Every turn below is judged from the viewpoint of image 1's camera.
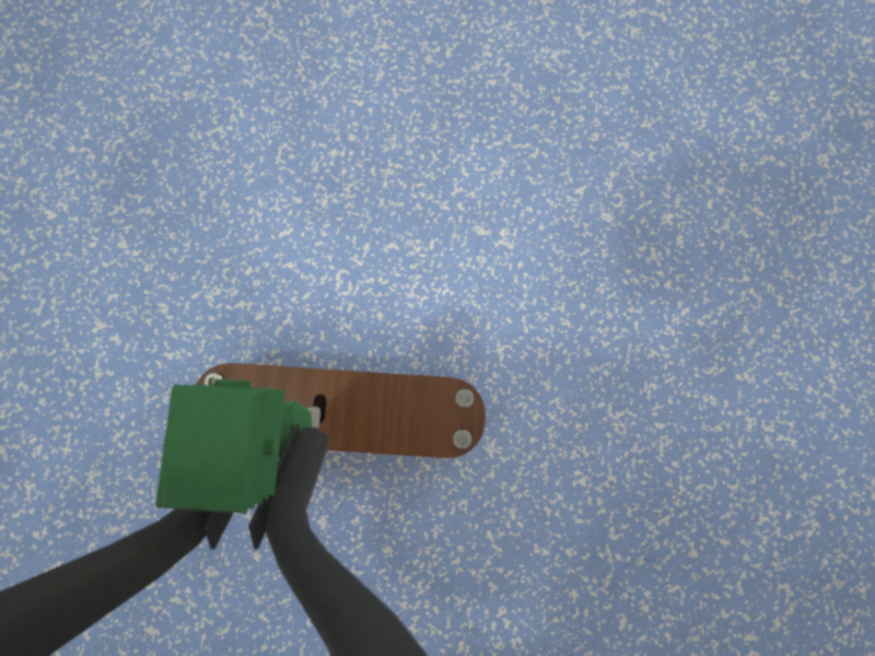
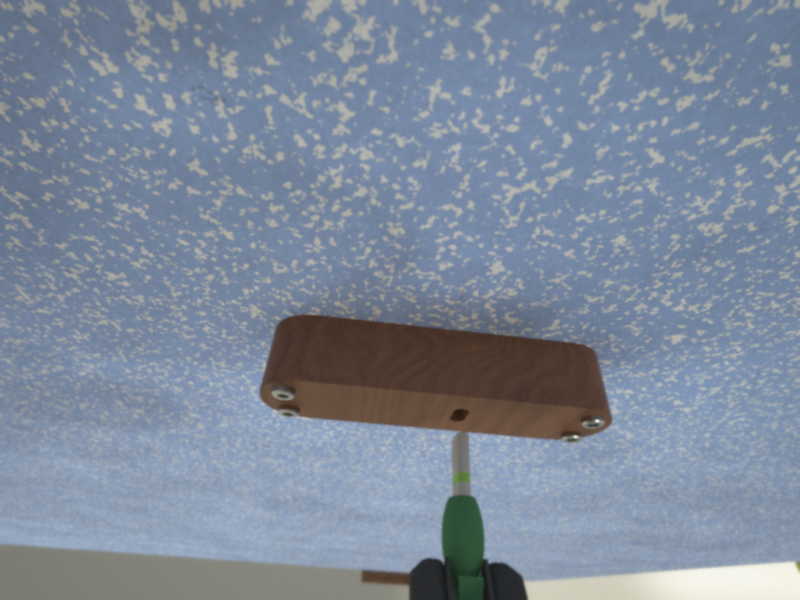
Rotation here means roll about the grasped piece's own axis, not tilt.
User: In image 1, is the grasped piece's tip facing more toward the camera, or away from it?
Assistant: Away
